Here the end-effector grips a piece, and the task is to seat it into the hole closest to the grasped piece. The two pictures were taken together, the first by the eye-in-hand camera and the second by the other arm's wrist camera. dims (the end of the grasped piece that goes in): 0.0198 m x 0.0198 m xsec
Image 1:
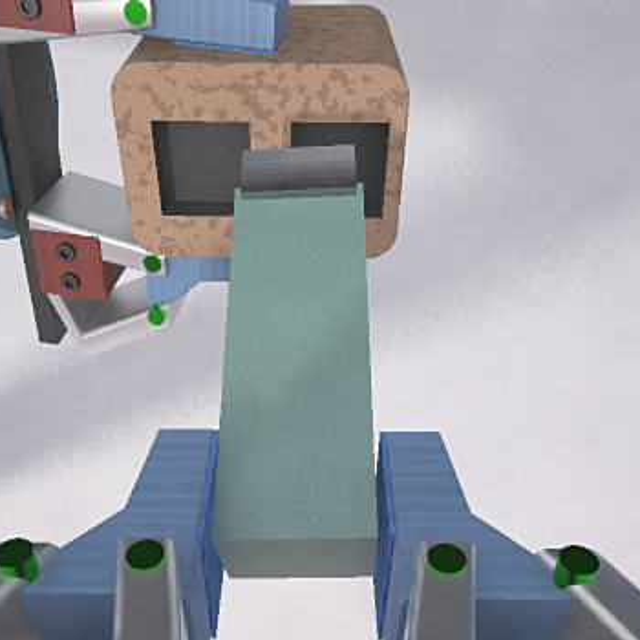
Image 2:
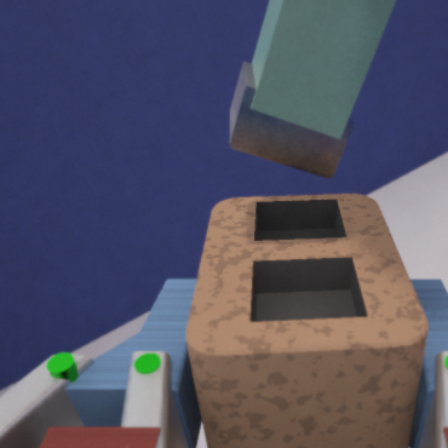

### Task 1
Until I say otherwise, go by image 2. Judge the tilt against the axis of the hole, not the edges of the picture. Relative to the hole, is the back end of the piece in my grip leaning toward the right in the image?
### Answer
Yes

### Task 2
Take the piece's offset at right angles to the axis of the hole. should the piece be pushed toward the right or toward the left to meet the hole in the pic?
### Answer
toward the right

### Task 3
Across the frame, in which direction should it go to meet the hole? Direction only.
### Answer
right

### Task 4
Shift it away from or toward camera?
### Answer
Away

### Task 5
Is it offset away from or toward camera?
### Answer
Toward
